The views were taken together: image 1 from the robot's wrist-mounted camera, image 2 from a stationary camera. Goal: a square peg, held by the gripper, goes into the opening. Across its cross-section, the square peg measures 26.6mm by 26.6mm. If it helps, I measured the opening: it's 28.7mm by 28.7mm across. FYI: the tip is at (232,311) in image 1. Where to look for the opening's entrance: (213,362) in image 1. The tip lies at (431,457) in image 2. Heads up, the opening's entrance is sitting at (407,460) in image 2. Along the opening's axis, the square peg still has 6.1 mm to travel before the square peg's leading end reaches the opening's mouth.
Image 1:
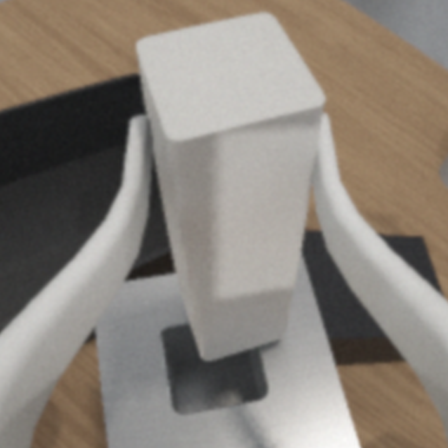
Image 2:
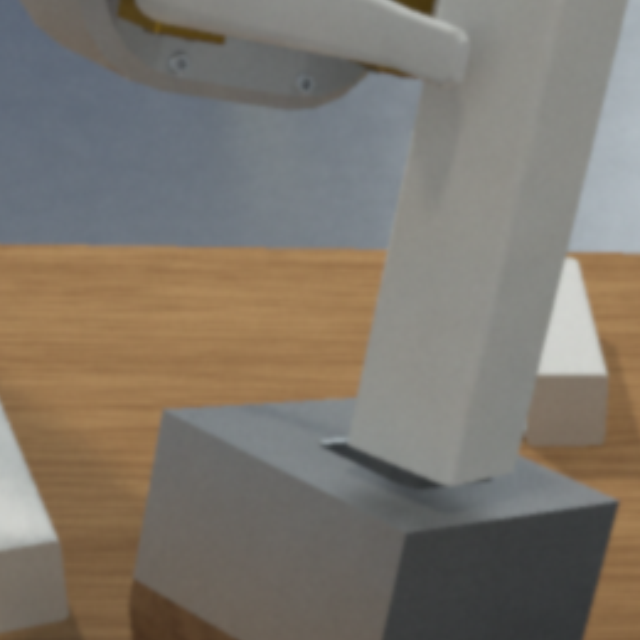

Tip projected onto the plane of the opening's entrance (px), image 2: (425,485)
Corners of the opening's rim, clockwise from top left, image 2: (313,441), (403,434), (498,478), (411,489)
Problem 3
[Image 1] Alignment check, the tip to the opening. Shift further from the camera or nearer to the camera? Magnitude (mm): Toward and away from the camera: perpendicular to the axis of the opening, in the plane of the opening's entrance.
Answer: 14.0 mm nearer
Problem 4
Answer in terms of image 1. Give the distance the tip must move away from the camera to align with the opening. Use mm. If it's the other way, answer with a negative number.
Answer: -14.0
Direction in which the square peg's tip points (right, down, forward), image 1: [0.00, 0.62, 0.78]
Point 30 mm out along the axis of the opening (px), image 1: (208,324)
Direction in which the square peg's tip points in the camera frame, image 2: [-0.23, 0.92, 0.33]
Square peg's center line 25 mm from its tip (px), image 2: (458,340)
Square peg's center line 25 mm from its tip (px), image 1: (230,272)
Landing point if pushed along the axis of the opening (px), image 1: (232,319)
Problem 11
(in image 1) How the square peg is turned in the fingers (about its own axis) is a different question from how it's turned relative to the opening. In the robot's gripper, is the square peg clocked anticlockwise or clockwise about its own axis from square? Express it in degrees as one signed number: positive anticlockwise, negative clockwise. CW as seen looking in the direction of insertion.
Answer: 17
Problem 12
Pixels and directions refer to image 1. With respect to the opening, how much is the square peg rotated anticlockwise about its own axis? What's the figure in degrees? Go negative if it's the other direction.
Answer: 7
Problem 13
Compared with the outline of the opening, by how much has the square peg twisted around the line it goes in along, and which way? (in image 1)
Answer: Anticlockwise, 7°.
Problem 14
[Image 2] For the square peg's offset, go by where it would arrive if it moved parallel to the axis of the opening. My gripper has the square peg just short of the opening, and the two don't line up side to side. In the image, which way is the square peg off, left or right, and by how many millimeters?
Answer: Right, 4.9 mm
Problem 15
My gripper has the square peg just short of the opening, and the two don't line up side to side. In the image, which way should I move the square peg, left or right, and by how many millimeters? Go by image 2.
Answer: Left, 4.9 mm
